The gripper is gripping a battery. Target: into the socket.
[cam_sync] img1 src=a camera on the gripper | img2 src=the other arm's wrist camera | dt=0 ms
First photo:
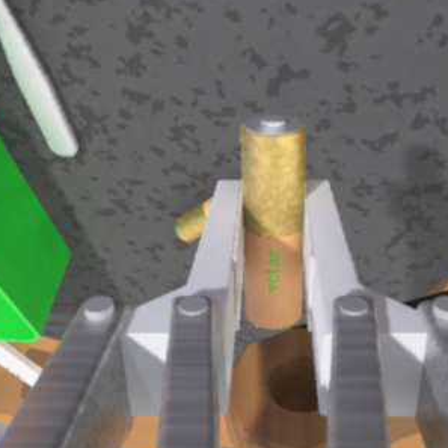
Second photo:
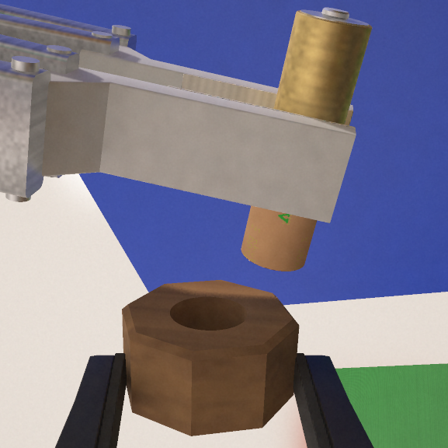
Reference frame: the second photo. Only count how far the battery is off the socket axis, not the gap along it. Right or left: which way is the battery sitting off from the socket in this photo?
right

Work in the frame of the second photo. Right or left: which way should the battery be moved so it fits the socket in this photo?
left

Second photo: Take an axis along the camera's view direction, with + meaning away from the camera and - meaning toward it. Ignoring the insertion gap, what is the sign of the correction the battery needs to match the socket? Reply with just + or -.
-

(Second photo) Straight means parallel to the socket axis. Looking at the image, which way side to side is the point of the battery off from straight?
Left

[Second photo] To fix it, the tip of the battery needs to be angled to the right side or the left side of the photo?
It needs to be angled to the right side.

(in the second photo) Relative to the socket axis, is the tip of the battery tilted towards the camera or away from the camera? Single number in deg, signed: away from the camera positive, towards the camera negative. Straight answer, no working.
4.5

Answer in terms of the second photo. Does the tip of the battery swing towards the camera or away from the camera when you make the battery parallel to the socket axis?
Towards

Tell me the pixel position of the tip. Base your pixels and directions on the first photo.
[273, 312]

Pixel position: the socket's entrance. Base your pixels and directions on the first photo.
[302, 383]

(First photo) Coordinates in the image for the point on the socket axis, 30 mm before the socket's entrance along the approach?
[298, 296]

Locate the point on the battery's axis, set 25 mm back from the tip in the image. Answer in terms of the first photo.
[273, 225]

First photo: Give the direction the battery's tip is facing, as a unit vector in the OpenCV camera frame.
[0.00, 0.89, 0.46]

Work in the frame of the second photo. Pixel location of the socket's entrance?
[208, 312]

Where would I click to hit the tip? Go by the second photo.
[272, 256]

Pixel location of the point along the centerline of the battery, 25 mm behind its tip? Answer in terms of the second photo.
[300, 147]

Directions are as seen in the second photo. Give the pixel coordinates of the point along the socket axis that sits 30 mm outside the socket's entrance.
[211, 179]

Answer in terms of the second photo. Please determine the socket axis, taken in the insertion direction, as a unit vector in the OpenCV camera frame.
[-0.01, 0.92, 0.39]

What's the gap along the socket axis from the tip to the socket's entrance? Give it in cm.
1.18 cm

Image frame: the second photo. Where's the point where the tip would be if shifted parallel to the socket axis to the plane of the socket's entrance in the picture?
[269, 305]

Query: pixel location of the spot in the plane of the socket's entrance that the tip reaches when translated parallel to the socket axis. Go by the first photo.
[276, 344]
